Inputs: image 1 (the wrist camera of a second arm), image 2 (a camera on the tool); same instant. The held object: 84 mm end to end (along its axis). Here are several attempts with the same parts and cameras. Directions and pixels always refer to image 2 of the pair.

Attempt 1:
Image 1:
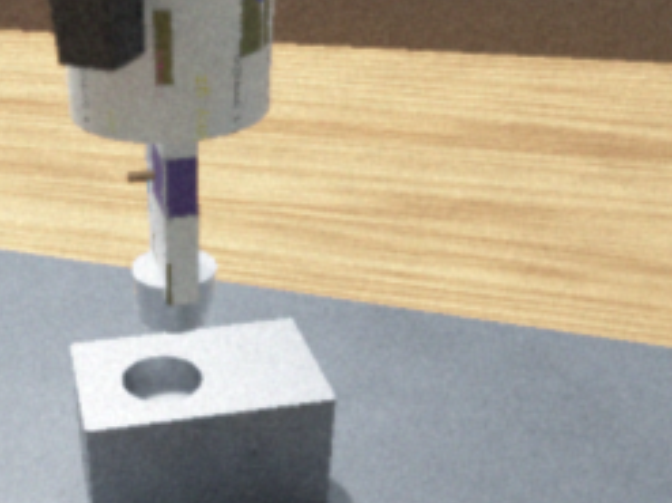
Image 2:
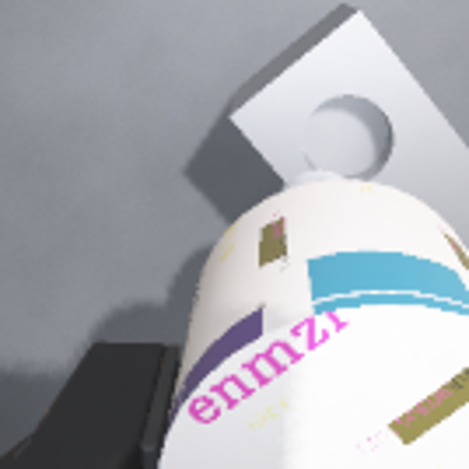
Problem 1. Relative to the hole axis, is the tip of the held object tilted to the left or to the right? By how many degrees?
0°
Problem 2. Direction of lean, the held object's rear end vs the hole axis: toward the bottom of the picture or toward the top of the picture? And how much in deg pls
0°
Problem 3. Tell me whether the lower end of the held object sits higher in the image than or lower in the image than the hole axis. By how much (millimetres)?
8.5 mm lower
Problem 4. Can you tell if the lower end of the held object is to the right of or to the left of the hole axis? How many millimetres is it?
7.6 mm left
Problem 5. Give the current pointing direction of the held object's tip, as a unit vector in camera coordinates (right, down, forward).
[0.00, -0.18, 0.98]

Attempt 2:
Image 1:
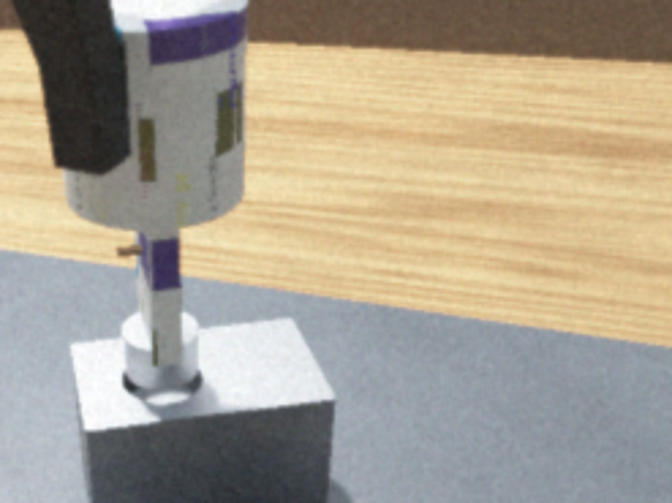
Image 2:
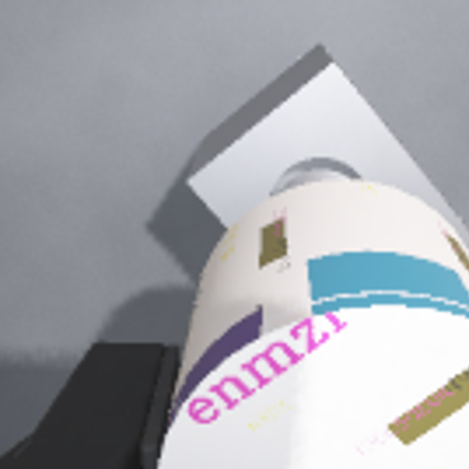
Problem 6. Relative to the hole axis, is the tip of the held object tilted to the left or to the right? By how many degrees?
0°
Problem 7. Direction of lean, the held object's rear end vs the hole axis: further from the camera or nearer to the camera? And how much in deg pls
0°
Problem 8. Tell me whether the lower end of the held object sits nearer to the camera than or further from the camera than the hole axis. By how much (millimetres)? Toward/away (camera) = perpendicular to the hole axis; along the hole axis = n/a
0.1 mm further
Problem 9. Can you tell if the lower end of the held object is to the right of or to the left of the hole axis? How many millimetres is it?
0.2 mm left
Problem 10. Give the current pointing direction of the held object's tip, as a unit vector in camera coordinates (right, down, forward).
[0.01, -0.19, 0.98]
